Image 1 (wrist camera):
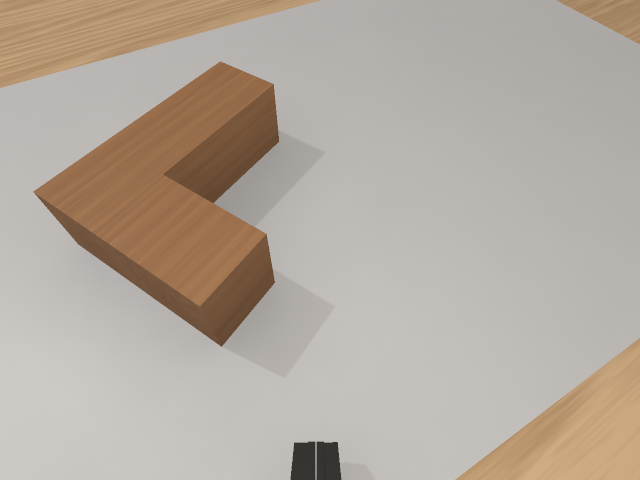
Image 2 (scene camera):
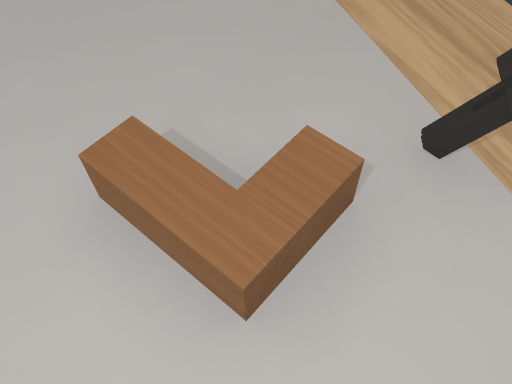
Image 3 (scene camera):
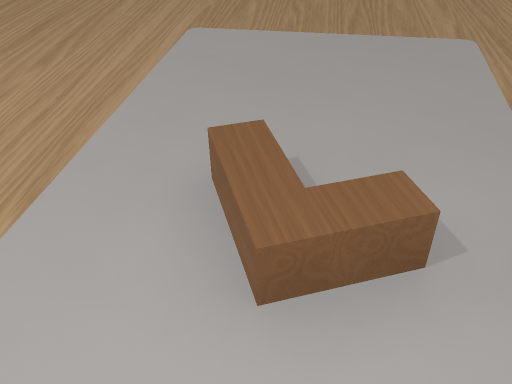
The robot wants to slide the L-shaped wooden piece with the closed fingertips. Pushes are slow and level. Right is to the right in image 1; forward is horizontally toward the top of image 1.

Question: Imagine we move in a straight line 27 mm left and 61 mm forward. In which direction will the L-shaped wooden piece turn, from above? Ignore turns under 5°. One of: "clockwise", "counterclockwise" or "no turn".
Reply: no turn
